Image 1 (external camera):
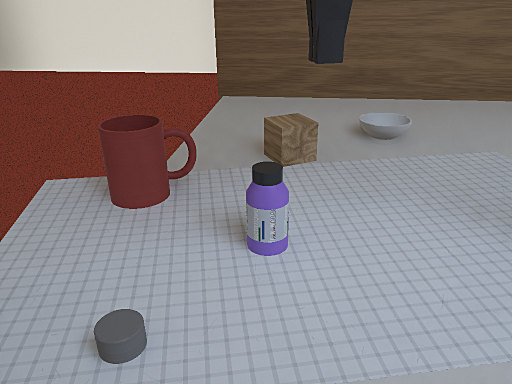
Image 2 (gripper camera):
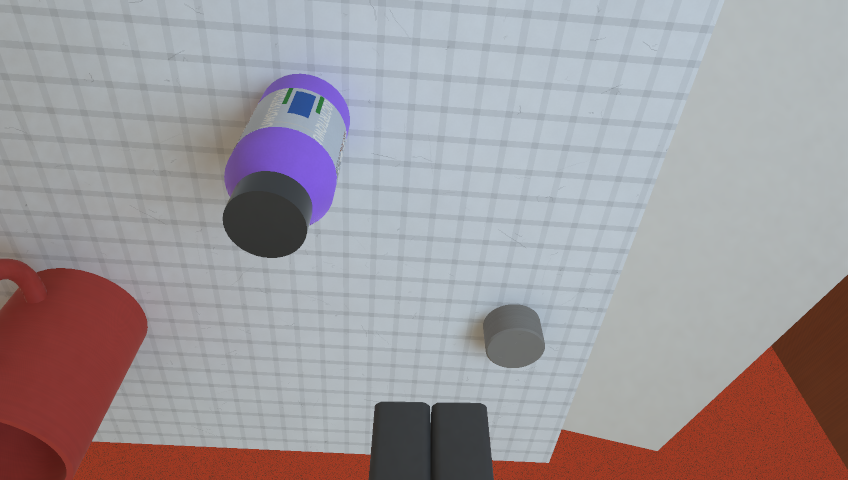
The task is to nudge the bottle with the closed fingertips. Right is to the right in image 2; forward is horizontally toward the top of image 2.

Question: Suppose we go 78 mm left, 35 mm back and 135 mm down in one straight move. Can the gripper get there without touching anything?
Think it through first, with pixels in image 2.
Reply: Path of the gripper's tip: [429, 435] to [228, 185]
Height above the table: 180 mm to 45 mm
After 117 mm, a finger hits the bottle at [256, 197].
Answer: No.
